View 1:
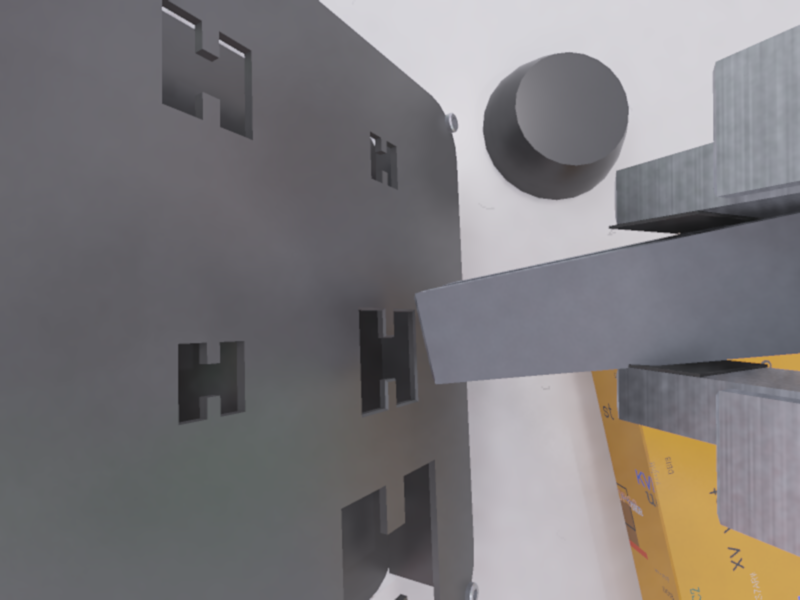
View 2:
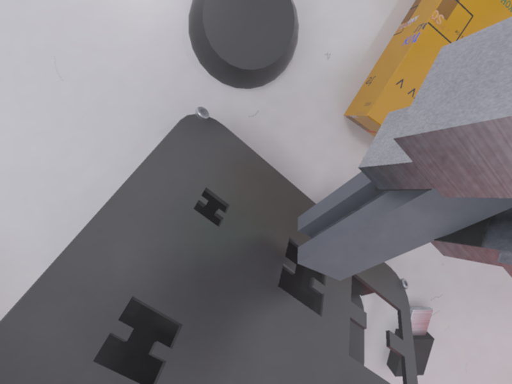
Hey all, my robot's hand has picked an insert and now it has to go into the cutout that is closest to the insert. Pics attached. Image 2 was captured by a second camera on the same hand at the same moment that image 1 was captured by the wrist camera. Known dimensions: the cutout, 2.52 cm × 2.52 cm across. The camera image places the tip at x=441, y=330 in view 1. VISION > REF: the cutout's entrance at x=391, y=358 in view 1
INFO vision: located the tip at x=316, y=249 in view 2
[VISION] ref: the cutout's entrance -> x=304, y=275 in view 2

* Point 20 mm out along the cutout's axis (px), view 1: x=460, y=358

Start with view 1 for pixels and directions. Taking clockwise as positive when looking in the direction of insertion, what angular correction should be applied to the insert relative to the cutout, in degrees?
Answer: 11.2°

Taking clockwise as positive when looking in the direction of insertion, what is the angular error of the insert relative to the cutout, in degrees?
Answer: -11.2°
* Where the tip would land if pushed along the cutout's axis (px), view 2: x=295, y=258
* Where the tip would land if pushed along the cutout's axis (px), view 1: x=400, y=331

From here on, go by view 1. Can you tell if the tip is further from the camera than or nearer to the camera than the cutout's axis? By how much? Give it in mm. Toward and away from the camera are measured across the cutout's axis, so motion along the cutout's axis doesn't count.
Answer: Further, 4.6 mm

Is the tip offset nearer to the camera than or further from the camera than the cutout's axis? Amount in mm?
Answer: Further, 4.6 mm
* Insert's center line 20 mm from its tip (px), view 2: x=351, y=229

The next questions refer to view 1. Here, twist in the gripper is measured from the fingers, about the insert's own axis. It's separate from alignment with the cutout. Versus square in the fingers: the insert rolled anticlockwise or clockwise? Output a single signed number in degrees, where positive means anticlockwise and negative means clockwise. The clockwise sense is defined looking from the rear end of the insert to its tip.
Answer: 8.4

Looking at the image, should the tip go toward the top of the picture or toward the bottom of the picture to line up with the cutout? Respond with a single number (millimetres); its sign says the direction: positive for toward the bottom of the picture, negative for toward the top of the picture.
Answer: 7.1
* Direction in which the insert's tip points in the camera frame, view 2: [-0.53, 0.51, 0.68]
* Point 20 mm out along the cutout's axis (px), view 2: x=340, y=262
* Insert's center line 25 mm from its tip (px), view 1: x=537, y=315

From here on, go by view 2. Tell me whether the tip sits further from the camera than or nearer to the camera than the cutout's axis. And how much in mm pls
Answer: Nearer, 1.4 mm

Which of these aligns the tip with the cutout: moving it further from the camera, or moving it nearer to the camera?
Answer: Further

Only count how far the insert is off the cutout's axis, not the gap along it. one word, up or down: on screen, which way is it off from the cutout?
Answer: up
